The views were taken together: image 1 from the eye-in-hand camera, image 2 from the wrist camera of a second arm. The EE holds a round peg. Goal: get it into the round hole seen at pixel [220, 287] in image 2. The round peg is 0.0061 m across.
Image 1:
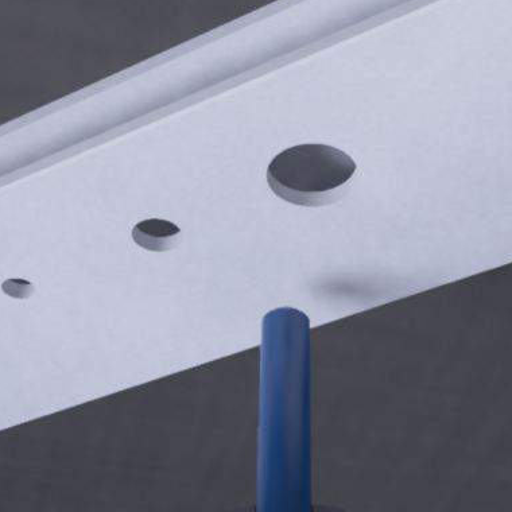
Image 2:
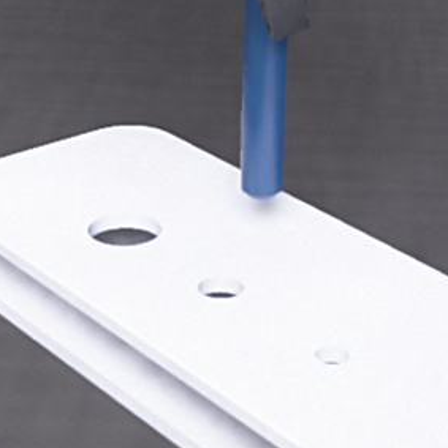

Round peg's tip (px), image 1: [285, 316]
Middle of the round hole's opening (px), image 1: [157, 235]
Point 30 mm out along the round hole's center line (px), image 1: [129, 454]
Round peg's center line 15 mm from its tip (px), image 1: [284, 421]
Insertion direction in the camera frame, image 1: [0.00, -0.69, 0.72]
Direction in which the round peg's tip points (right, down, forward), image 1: [0.00, -0.69, 0.72]
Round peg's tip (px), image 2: [261, 193]
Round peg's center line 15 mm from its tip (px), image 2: [264, 96]
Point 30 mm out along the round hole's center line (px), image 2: [223, 81]
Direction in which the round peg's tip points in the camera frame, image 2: [-0.02, 0.88, 0.47]
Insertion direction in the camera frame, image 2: [-0.02, 0.88, 0.47]
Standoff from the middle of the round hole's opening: 6.0 mm
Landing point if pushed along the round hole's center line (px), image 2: [260, 230]
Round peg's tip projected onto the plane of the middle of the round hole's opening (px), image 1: [286, 278]
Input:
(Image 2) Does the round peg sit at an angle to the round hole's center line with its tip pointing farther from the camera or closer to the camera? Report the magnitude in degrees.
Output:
0.0°
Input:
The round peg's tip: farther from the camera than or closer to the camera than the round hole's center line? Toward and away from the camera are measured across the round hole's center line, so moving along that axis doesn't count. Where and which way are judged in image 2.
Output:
Farther
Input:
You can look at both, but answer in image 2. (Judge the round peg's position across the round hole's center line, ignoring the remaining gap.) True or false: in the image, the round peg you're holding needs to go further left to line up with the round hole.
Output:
True
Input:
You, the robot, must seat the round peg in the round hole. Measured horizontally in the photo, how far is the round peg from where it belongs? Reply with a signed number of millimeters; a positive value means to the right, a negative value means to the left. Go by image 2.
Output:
+5.4 mm
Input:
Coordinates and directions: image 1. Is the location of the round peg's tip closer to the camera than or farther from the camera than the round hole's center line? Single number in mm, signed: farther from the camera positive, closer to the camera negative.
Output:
7.2
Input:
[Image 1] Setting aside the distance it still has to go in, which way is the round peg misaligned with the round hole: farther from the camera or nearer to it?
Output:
Farther
